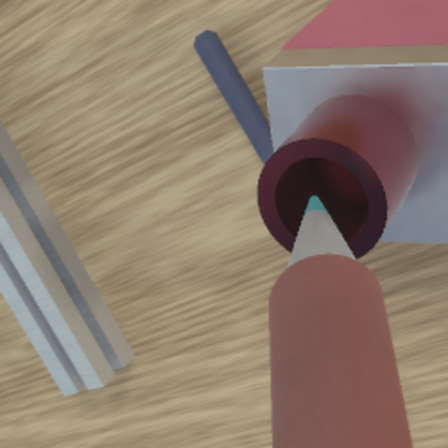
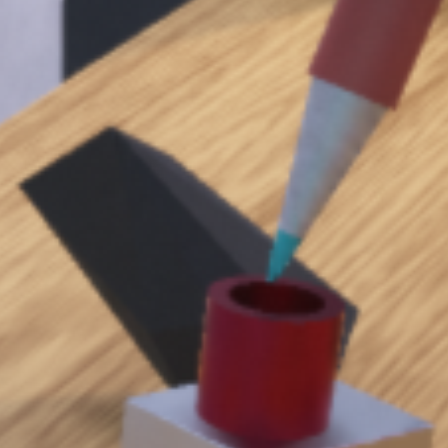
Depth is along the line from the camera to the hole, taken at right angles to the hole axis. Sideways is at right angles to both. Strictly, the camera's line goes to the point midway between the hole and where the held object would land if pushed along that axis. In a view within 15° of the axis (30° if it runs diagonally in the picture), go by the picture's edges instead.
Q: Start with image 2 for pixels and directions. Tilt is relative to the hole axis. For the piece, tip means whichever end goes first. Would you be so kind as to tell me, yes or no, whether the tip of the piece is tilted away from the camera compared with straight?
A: No
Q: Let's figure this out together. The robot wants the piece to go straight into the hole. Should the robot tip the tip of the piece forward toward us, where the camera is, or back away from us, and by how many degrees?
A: Back away from us, 14 degrees.
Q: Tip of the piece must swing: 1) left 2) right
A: 2
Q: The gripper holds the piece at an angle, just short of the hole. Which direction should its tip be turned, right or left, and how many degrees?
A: Right, 16 degrees
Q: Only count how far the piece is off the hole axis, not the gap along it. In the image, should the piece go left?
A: No
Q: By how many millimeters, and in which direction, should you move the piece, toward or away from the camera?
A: 1.4 mm toward the camera
